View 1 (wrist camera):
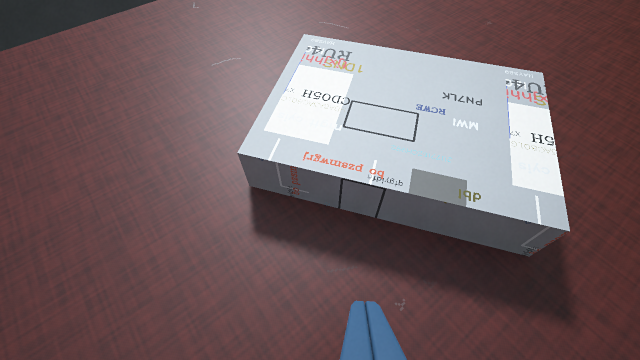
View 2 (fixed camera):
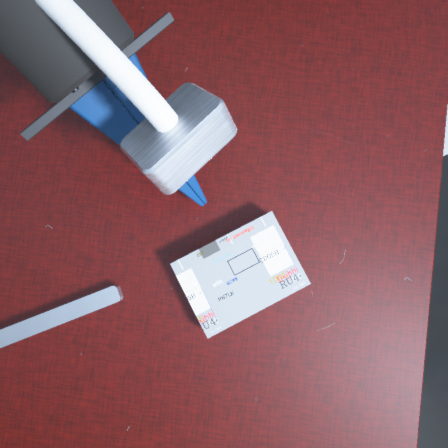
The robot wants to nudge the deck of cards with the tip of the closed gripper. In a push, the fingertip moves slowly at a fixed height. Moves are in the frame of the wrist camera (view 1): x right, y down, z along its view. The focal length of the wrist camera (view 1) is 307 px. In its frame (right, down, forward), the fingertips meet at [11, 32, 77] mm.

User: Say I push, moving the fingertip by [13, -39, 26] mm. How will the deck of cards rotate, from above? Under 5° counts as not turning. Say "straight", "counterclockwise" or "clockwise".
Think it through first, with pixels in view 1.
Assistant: The push goes from [364, 307] to [392, 157].
In view 1, it goes mostly up.
The center of mass is at [399, 128]. Projected to the push's height, it's at [402, 118].
The push's line passes through the center of mass.
Pushing up, through the center of mass, slides it with almost no turn.
Answer: straight
